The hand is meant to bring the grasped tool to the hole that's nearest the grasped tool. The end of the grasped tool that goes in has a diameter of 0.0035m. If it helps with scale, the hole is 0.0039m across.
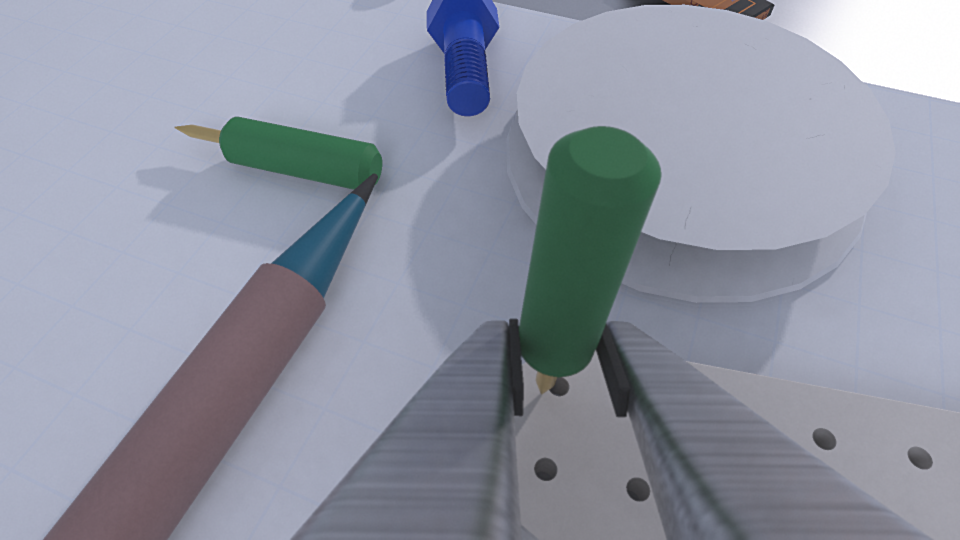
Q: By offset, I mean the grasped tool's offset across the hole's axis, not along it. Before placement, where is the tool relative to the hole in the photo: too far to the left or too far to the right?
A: It's too far to the left.

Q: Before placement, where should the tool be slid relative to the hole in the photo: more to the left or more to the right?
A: It should be slid more to the right.

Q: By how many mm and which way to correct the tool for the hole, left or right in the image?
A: 2.7 mm right

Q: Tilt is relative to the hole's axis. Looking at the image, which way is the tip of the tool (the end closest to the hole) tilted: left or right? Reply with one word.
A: left

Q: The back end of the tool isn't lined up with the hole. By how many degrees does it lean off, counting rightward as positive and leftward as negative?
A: +2°

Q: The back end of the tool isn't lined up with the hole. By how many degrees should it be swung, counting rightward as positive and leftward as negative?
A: -2°

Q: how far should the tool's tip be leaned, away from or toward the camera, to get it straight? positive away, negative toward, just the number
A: +3°

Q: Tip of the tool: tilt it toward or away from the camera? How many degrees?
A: Away, 3°

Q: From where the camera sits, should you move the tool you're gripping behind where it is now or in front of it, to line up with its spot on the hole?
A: Behind
